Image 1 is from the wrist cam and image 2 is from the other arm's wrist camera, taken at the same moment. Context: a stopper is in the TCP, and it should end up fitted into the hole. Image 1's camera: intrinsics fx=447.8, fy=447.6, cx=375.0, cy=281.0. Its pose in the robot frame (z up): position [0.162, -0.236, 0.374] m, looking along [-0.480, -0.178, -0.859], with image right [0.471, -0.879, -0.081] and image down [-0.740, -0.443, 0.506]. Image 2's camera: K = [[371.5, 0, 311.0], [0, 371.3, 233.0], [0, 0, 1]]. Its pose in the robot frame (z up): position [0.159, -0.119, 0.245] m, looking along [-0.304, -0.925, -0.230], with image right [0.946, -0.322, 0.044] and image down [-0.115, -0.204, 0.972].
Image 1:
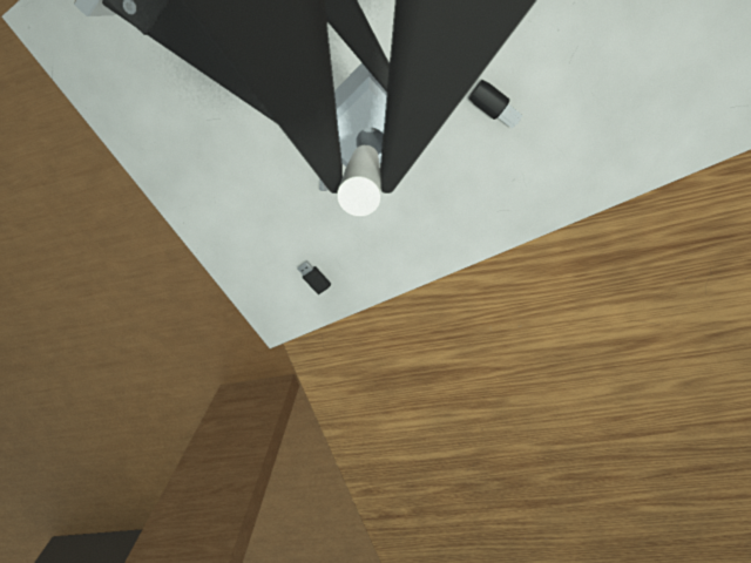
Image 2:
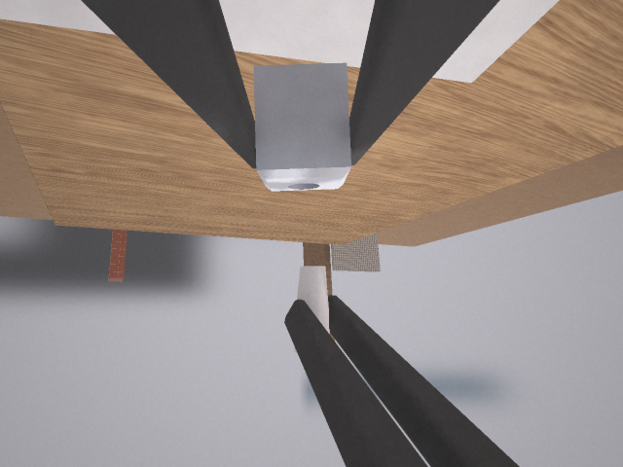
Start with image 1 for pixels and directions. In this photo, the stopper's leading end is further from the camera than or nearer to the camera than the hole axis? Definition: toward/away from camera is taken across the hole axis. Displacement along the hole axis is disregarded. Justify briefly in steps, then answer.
Image 1: leading end at (365, 158), hole at (370, 142)
Image 2: leading end at (312, 266), hole at (303, 186)
Let g be the gap along the axis, d the offset away from image 1's camera, and s the offset to the right in image 1
s ≈ -2.2 mm
In image 1 it looks 4.9 mm out along the axis: 0.35 g + 0.94 d + 0.02 s = 4.9
In image 2 it looks 27.6 mm out along the axis: 0.98 g + 0.14 d + 0.13 s = 27.6
Solving: g = 29.3 mm, d = -5.6 mm
Answer: Nearer
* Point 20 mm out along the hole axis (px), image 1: (372, 162)
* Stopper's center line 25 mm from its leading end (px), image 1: (359, 191)
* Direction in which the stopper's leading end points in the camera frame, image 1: [0.05, -0.60, 0.80]
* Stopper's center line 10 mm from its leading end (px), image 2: (312, 295)
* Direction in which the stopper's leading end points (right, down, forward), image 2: [0.01, -0.99, 0.12]
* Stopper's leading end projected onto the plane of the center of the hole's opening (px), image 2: (309, 183)
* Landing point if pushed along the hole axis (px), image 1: (364, 128)

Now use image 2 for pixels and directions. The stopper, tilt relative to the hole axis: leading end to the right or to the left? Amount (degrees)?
Right, 3°

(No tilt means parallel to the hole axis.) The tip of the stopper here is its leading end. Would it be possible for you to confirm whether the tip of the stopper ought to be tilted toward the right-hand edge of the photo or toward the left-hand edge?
It ought to be tilted toward the left-hand edge.
